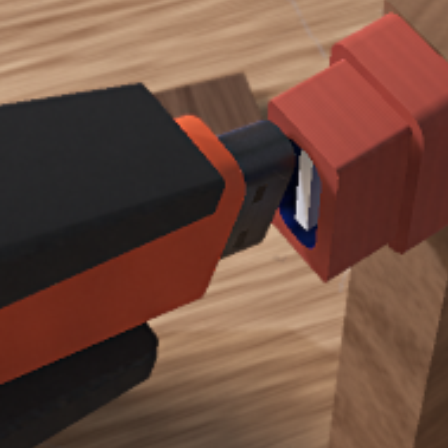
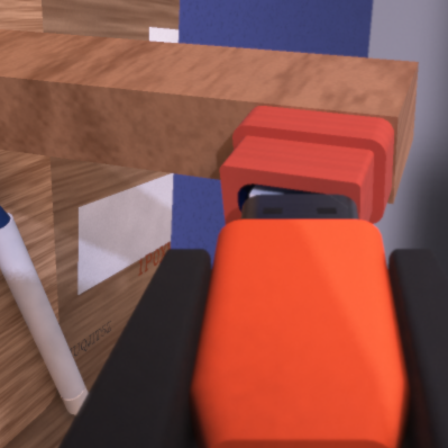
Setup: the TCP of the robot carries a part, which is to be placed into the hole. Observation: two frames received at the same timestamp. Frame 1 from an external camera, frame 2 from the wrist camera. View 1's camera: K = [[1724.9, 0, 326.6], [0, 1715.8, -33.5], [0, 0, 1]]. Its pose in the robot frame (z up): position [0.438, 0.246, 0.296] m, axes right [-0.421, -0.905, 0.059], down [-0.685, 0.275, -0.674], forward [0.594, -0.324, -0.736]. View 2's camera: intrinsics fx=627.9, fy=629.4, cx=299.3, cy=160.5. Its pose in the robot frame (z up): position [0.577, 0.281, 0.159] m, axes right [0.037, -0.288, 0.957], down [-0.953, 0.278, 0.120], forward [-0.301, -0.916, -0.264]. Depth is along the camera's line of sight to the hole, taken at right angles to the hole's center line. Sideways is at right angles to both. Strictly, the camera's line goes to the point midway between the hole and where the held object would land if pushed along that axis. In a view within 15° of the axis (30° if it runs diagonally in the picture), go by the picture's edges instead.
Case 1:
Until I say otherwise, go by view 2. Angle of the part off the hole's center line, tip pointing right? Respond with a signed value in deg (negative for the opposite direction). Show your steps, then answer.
Tip at (299, 213)
30 mm back along its center line: (299, 371)
If it were straight, that would be at (222, 362)
The difference has a component of 71.7 px right
At about 9.04 px/mm, that's 71.7 / 9.04 = 7.9 mm
Its rear end leans asin(7.9 / 30) = 15° that way, so its tip points left
Answer: -15

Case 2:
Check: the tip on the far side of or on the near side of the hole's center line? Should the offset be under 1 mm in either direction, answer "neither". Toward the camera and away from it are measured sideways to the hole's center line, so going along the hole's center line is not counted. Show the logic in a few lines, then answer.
View 2: tip at (299, 213), hole at (289, 208)
View 1: tip at (261, 182), hole at (298, 194)
Let g be the gap along the axis, d the offset away from view 2's camera, and s the offset to the right in view 2
s ≈ 1.8 mm
In view 2 it looks -0.1 mm out along the axis: 0.62 g + 0.78 d - 0.01 s = -0.1
In view 1 it looks 2.9 mm out along the axis: 0.93 g - 0.02 d - 0.38 s = 2.9
Solving: g = 3.8 mm, d = -3.1 mm
Answer: near side

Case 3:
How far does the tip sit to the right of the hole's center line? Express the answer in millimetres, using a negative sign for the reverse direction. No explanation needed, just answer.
1.8

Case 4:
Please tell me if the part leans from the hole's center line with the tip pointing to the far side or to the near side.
far side
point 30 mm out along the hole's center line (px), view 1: (76, 327)
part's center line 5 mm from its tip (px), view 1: (227, 195)
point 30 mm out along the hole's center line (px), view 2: (213, 345)
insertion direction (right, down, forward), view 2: [0.29, -0.48, 0.83]
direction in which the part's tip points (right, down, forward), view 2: [0.00, -0.50, 0.86]
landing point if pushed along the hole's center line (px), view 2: (306, 200)
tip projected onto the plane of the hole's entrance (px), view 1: (288, 166)
